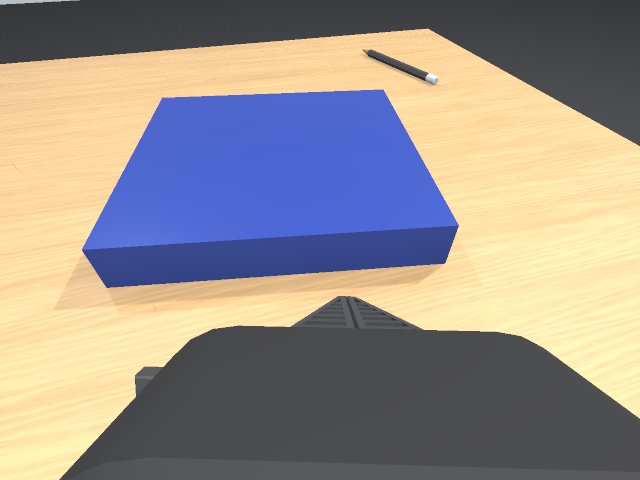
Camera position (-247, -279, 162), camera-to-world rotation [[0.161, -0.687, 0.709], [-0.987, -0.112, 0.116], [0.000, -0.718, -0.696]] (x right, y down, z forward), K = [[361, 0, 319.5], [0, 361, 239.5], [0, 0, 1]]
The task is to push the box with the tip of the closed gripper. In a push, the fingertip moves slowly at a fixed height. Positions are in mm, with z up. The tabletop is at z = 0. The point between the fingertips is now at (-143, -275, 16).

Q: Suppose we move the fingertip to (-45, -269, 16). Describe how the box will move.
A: It slides, and turns counterclockwise by about 20° (seen from above).

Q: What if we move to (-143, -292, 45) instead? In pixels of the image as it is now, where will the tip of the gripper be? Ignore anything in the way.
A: (389, 272)

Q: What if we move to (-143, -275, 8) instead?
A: (345, 317)

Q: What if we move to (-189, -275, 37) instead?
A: (334, 378)

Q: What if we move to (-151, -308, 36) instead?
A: (424, 304)
